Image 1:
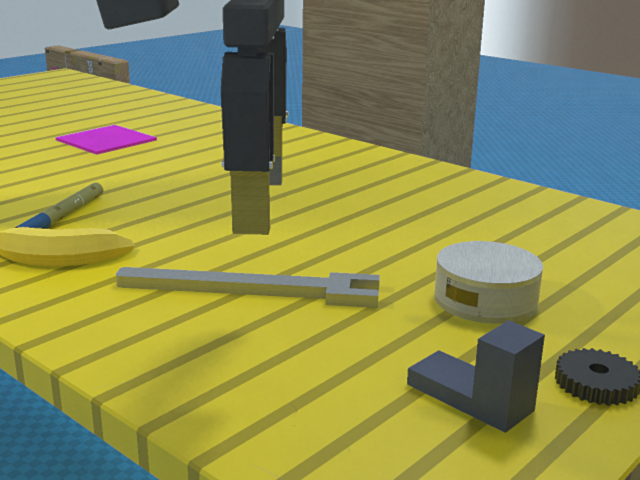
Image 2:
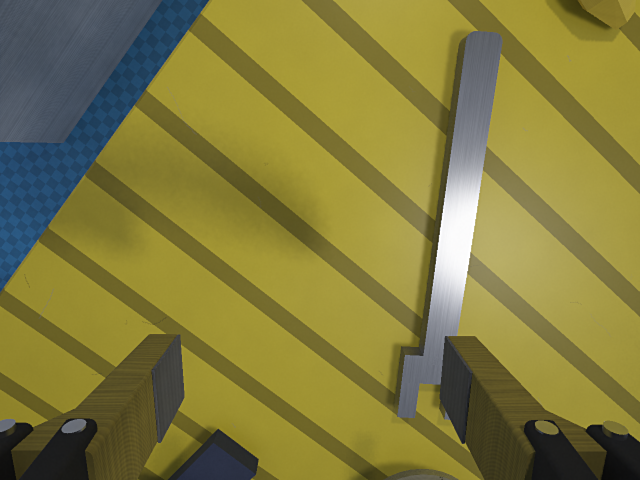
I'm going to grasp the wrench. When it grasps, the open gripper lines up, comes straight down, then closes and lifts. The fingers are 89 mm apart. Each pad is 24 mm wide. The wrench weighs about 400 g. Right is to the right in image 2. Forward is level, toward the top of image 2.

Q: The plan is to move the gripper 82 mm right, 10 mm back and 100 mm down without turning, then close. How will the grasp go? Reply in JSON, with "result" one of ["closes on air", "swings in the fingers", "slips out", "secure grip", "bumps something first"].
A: {"result": "secure grip"}

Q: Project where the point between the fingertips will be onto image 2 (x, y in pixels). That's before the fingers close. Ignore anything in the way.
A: (452, 292)

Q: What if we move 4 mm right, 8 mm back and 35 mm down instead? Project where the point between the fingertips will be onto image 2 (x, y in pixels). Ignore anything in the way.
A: (321, 339)

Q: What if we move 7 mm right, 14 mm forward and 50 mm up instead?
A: (343, 428)

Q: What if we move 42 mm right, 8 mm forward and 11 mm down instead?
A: (427, 331)

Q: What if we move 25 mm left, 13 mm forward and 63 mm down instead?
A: (261, 274)
